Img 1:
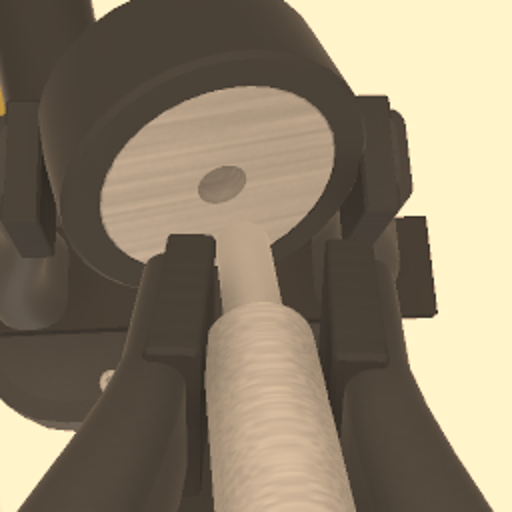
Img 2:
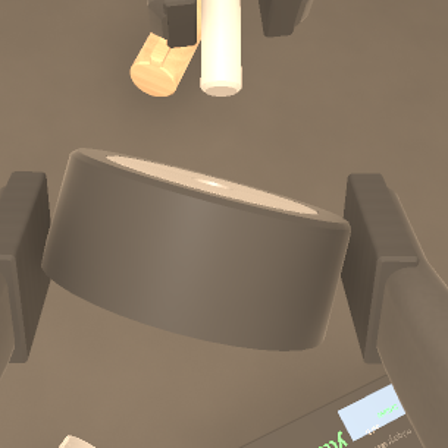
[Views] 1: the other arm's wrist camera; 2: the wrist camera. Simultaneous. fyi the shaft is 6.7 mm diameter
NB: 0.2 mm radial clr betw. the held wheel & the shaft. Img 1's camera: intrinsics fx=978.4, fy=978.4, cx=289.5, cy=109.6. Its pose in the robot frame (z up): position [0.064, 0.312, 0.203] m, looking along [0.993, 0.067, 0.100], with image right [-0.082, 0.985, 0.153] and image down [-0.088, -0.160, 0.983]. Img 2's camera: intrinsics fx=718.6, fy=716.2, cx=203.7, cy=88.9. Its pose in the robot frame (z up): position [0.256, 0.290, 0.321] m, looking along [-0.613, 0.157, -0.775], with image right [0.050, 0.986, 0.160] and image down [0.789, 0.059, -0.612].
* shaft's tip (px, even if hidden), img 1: (242, 241)
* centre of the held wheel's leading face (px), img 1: (222, 184)
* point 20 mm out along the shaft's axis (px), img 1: (230, 168)
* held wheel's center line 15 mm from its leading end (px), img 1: (191, 118)
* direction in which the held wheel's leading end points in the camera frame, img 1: [0.35, 0.61, -0.70]
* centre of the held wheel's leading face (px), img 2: (211, 183)
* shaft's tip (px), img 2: (221, 91)
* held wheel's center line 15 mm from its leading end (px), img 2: (187, 277)
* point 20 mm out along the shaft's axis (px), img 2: (221, 213)
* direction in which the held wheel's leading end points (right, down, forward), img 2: [0.26, -0.97, 0.06]
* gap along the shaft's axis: 15.3 mm
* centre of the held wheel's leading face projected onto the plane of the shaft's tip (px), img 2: (212, 91)
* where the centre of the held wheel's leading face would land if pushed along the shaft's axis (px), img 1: (230, 242)
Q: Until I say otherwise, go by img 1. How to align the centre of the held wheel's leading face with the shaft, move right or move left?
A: right
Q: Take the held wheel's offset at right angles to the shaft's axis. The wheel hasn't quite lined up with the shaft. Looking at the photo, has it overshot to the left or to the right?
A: It has overshot to the left.
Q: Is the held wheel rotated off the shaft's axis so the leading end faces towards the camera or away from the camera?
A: away
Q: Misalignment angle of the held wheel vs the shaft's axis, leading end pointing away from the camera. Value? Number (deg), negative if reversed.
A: 18
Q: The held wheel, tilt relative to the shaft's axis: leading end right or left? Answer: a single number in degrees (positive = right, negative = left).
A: 12
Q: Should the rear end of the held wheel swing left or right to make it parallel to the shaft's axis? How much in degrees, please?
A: right, 12°
